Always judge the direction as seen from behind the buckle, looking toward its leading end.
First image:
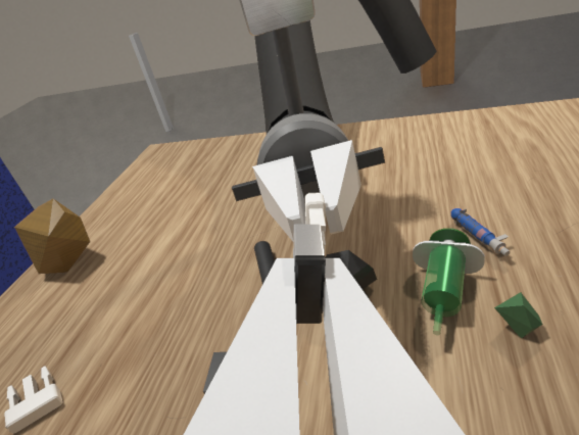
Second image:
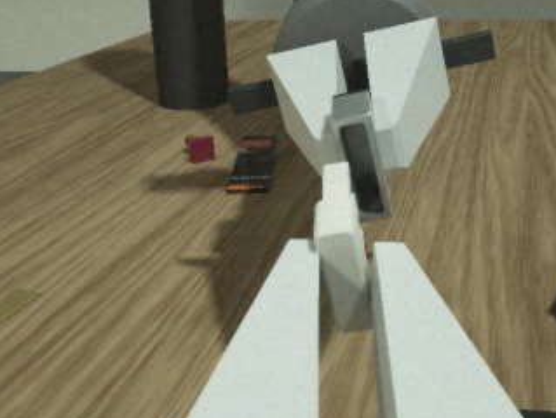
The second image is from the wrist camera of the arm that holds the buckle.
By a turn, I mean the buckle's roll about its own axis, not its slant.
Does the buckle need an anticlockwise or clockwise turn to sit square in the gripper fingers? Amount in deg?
13 deg clockwise

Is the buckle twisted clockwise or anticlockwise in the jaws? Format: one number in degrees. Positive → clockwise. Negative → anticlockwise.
-13

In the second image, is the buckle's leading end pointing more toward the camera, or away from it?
Away
